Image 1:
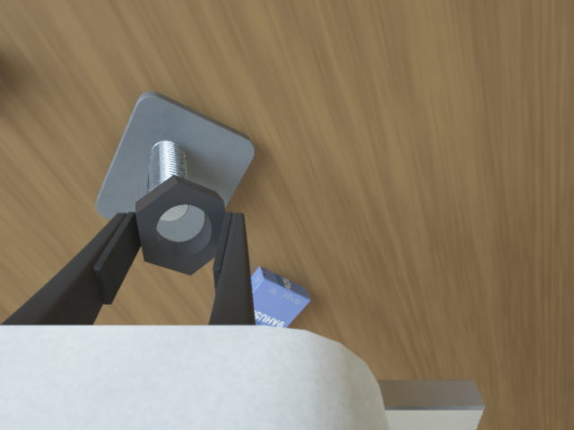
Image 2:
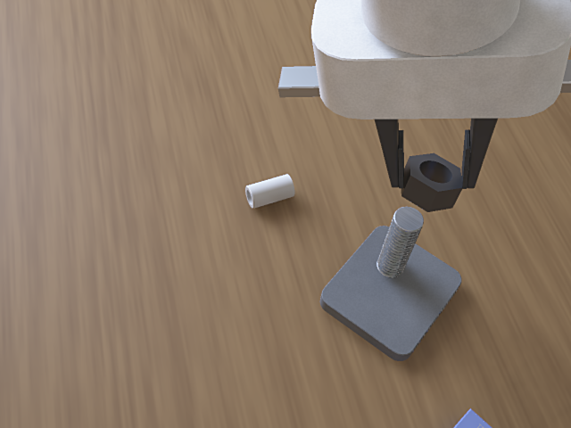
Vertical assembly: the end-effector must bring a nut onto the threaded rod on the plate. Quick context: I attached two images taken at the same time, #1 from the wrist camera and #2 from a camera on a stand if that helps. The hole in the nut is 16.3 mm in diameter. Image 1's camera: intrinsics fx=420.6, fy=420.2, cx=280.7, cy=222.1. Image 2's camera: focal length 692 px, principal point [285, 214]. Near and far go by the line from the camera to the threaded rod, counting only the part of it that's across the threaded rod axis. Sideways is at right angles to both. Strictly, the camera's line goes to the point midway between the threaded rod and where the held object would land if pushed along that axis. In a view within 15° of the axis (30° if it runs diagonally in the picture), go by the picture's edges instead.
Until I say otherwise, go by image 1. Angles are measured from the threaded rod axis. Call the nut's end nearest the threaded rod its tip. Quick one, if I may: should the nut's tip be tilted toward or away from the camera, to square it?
Toward
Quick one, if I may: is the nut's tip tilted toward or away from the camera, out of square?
Away
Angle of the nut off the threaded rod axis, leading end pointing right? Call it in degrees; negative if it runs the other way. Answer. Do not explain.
-5
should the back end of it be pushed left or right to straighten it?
left
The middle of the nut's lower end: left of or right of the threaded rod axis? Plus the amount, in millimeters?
4 mm right
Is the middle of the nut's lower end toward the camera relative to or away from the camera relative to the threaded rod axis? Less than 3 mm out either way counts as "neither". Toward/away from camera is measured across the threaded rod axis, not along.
Toward
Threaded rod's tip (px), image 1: [168, 204]
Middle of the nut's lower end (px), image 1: [179, 218]
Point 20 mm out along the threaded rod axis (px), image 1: [168, 232]
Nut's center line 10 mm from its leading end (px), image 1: [183, 227]
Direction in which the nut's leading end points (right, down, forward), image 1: [-0.32, -0.29, 0.90]
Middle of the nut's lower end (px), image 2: [426, 192]
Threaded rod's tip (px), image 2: [409, 218]
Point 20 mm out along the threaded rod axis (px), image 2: [418, 194]
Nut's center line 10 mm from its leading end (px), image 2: [433, 177]
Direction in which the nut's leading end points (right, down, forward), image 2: [-0.21, 0.71, 0.67]
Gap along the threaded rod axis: 18 mm
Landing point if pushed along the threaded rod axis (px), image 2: [417, 213]
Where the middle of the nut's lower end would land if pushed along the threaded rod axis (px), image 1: [178, 193]
